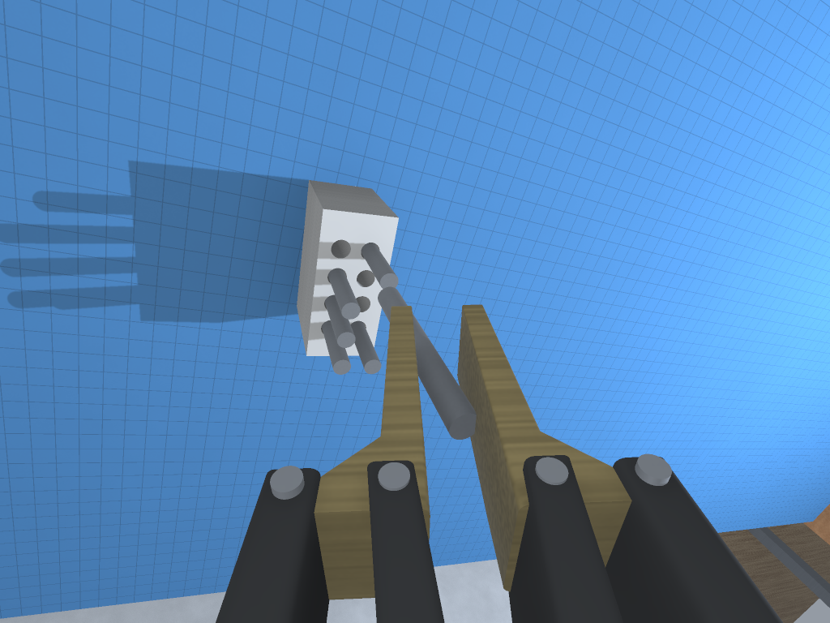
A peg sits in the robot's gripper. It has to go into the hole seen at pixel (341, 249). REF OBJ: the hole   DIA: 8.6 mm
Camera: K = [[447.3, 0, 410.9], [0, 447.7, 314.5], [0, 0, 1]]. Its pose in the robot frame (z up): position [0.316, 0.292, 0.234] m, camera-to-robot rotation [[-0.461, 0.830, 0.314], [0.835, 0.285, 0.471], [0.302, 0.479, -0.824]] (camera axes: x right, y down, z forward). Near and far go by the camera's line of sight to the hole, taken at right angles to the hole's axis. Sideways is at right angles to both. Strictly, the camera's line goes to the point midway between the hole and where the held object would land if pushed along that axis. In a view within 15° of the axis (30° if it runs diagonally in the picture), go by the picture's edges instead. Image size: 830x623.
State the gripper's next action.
Move the peg 7 mm left and 2 mm to the far side. Then guide it straight in.

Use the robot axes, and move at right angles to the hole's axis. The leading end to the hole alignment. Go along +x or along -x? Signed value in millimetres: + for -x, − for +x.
-7

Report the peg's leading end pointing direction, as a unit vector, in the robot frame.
[0.00, -0.01, -1.00]

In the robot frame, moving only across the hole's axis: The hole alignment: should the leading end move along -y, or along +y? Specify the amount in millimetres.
-y, 3 mm

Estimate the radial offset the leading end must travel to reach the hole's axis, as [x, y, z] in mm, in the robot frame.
[6.7, -3.4, 0.0]
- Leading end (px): (388, 296)
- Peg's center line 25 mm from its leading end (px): (412, 337)
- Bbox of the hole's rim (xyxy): [331, 239, 350, 258]
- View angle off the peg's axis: 32°
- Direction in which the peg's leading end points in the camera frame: [-0.31, -0.49, 0.82]
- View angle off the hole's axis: 23°
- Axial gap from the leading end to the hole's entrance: 57 mm
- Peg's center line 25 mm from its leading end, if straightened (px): (411, 336)
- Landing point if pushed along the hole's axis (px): (354, 238)
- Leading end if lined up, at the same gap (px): (370, 311)
